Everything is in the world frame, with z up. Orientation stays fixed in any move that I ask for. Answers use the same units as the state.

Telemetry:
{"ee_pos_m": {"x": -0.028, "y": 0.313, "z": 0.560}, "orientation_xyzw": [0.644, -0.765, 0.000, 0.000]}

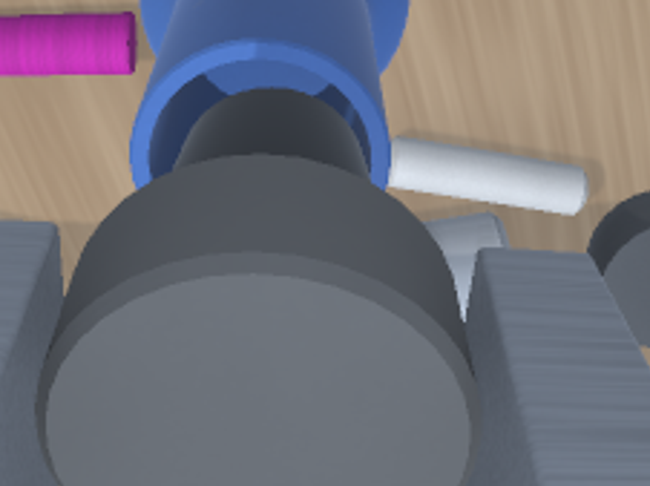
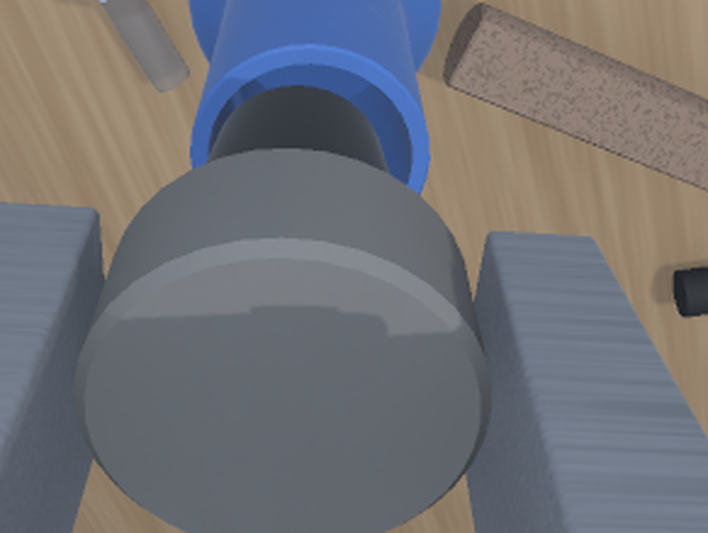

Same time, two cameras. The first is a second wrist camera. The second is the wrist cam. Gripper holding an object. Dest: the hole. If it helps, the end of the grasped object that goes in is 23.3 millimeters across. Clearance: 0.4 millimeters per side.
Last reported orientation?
[0.644, -0.765, 0.000, 0.000]

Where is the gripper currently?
{"x": -0.028, "y": 0.313, "z": 0.560}

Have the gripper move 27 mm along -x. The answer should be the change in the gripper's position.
{"x": -0.027, "y": 0.000, "z": 0.000}
